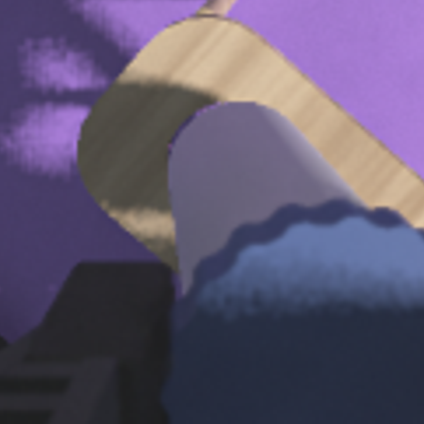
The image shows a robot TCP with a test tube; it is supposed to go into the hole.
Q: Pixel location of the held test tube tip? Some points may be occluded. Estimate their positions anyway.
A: [239, 172]
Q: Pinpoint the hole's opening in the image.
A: [233, 171]
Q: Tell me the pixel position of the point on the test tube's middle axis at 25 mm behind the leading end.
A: [250, 195]
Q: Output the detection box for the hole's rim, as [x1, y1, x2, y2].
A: [164, 102, 303, 238]
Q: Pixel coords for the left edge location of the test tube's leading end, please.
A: [174, 173]
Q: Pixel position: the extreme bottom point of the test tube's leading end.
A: [240, 236]
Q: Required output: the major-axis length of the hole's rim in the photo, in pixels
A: 140
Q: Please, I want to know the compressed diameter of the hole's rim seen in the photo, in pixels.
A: 136
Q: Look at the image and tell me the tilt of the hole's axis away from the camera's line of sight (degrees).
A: 15.4
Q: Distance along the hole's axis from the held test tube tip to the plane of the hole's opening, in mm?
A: Hard to tell at this size: probably 0 to 23 mm. A closer look would help.
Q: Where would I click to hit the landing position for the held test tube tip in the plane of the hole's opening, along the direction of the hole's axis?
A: [247, 151]
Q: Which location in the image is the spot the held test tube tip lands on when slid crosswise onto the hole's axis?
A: [225, 192]
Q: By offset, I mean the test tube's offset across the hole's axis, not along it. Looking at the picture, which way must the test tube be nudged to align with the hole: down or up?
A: Down
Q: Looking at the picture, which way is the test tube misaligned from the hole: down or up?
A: Up
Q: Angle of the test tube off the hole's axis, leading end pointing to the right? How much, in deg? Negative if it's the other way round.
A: -9.5
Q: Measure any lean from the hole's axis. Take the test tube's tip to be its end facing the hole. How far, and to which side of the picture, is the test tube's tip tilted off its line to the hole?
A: 9.5° to the left
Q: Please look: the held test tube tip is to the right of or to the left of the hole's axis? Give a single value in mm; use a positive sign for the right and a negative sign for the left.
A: 3
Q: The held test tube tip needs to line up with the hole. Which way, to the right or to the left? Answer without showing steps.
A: left
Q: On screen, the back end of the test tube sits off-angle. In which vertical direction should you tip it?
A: Down
